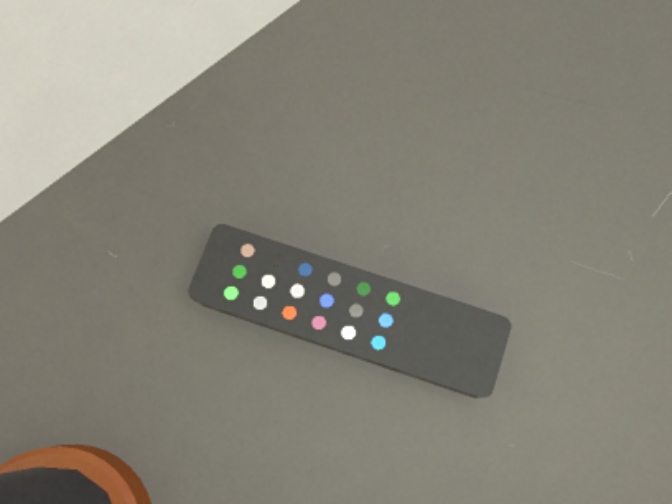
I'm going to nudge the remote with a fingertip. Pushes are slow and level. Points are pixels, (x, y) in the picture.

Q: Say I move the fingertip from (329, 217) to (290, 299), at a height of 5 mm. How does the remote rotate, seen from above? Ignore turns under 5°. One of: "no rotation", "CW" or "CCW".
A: CCW
